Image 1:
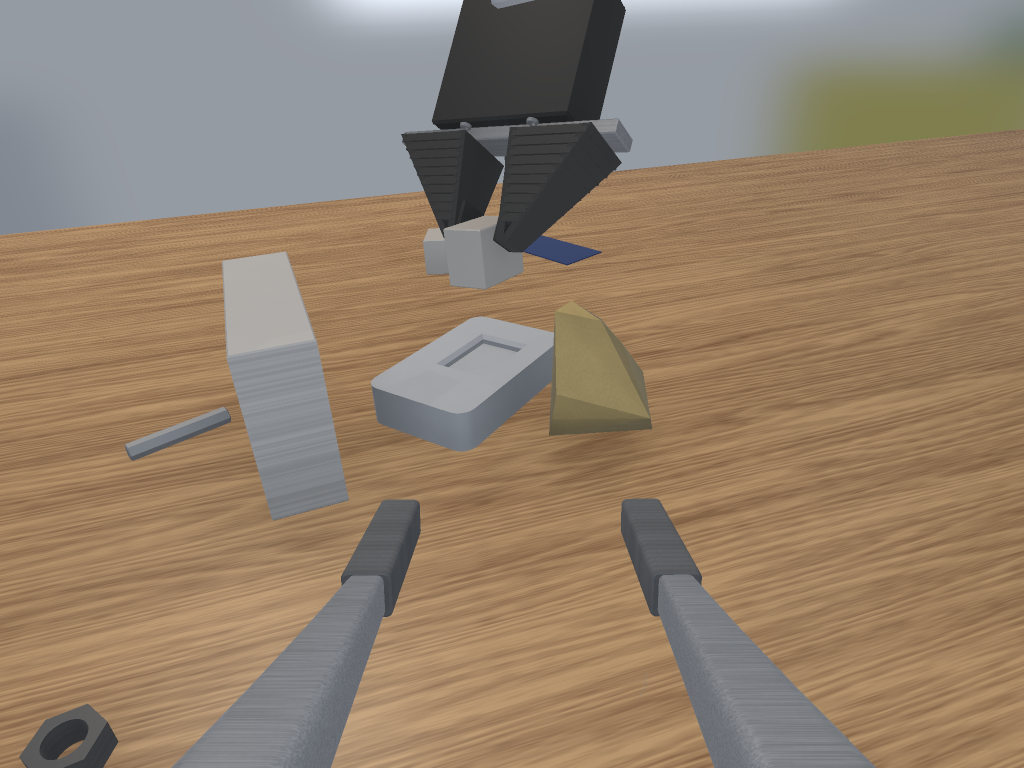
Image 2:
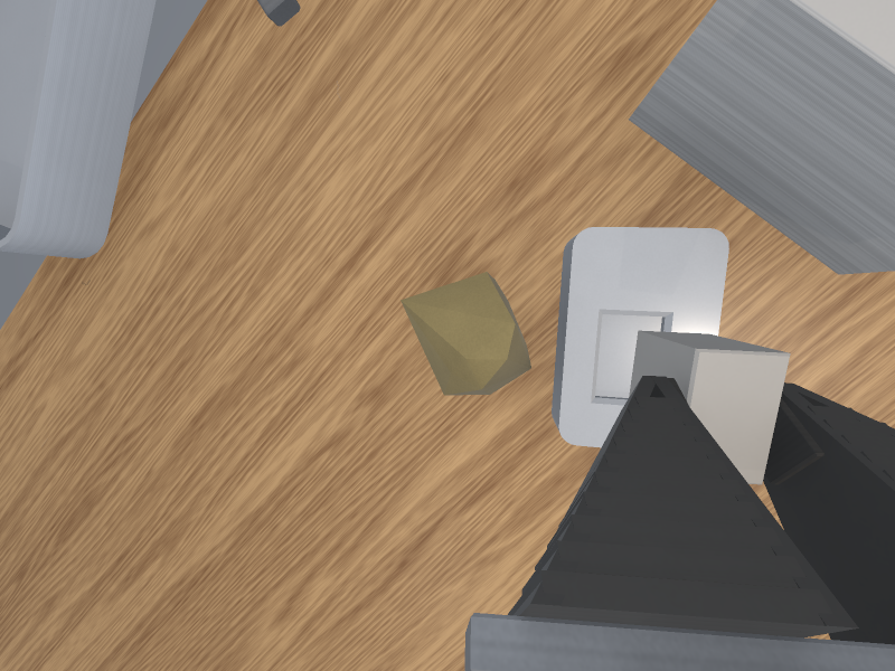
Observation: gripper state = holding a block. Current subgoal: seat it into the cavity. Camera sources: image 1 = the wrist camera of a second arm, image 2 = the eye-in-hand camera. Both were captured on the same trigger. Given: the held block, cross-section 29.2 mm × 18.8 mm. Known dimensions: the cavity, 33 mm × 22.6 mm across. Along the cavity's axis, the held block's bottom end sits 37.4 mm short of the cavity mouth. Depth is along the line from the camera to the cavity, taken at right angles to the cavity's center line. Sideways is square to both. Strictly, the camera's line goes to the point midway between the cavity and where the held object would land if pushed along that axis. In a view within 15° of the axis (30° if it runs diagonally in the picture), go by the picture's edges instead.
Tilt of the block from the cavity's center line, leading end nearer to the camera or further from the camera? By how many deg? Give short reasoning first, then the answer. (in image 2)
If it were straight, the block would be seen about 27° from end-on
It's seen about 34° from end-on
Its tail end leans 34 - 27 = 7° further from the camera, so its leading end points nearer to the camera
=> Nearer, 7 deg
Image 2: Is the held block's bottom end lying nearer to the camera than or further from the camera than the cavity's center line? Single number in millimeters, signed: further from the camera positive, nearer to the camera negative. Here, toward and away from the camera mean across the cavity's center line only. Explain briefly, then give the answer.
Image 2: leading end at [664, 383], cavity at [631, 358]
Image 1: leading end at [487, 279], cavity at [482, 354]
Let g be the gap along the axis, d the offset away from image 2's camera, and s the offset downward in image 2
s ≈ 2.5 mm
In image 2 it looks 10.2 mm out along the axis: 0.38 g + 0.93 d - 0.02 s = 10.2
In image 1 it looks 32.4 mm out along the axis: 0.89 g + 0.39 d + 0.23 s = 32.4
Solving: g = 37.7 mm, d = -4.4 mm
=> -4.4
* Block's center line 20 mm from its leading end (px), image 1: [483, 233]
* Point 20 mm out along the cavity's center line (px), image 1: [480, 314]
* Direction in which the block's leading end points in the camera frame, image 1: [0.08, 0.91, 0.40]
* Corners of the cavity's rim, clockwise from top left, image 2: [603, 314], [667, 317], [658, 403], [596, 398]
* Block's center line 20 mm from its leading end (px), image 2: [715, 411]
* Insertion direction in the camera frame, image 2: [0.14, -0.11, 0.99]
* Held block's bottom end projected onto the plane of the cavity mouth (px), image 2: [617, 359]
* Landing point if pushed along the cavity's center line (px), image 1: [492, 355]
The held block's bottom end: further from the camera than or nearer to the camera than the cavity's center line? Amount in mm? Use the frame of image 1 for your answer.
Nearer, 2.2 mm
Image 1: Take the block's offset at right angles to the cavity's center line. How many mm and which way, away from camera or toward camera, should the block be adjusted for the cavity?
2.2 mm away from the camera.
